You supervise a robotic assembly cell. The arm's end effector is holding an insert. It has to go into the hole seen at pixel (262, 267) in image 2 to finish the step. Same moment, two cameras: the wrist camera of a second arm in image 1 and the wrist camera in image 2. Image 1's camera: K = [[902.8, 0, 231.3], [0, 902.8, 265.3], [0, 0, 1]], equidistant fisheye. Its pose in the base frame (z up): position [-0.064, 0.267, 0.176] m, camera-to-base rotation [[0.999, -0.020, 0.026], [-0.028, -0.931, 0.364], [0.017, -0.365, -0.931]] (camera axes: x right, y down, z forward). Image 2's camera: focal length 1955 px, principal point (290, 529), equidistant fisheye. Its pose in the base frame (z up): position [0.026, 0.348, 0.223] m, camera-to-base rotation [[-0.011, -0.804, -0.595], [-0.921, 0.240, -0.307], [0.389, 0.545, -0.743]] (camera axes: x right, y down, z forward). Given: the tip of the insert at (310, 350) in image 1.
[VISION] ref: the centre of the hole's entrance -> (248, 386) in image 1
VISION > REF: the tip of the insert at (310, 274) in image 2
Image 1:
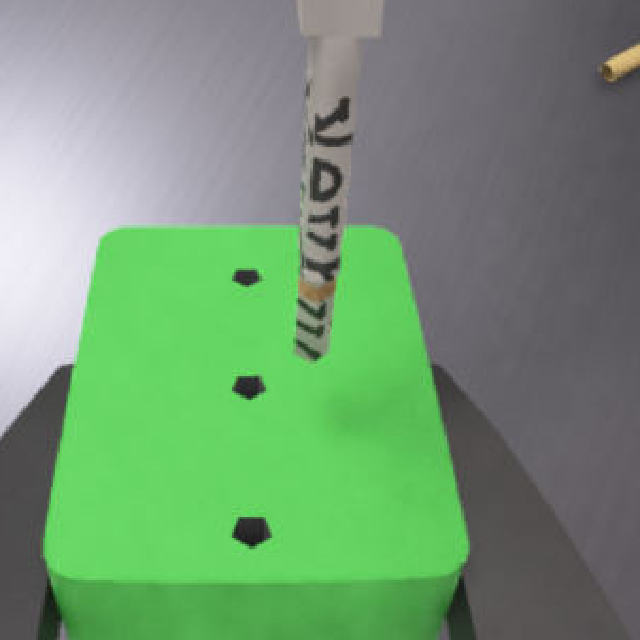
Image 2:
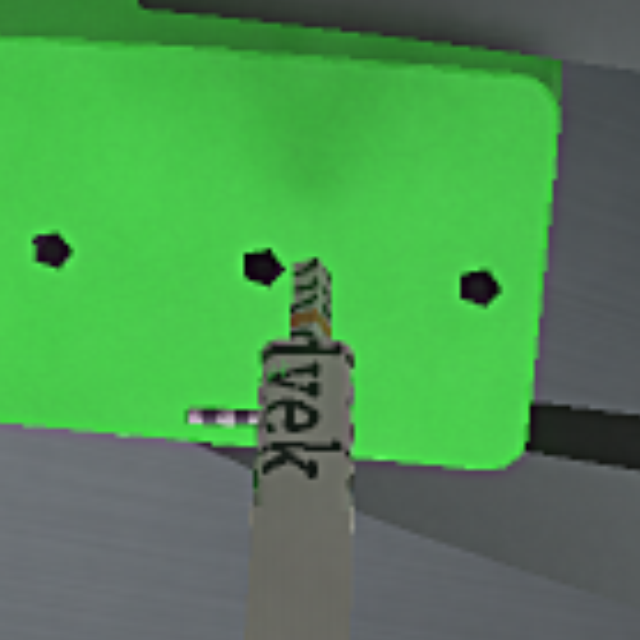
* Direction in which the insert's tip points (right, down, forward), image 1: [0.01, 0.72, 0.70]
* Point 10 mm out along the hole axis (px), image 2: (244, 323)
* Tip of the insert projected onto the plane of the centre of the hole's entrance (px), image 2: (326, 216)

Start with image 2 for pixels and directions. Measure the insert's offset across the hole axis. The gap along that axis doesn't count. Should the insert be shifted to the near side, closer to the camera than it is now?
No

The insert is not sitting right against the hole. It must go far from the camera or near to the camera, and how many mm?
Far from the camera, by 7.0 mm.

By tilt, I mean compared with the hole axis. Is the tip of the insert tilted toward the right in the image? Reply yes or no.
no

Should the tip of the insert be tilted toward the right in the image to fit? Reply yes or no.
yes
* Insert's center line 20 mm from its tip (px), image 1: (323, 192)
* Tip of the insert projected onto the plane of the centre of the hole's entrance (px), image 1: (304, 424)

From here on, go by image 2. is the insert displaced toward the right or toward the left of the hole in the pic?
toward the right

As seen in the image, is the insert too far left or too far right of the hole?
Too far right
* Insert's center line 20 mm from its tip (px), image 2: (305, 405)
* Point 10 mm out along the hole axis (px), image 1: (250, 318)
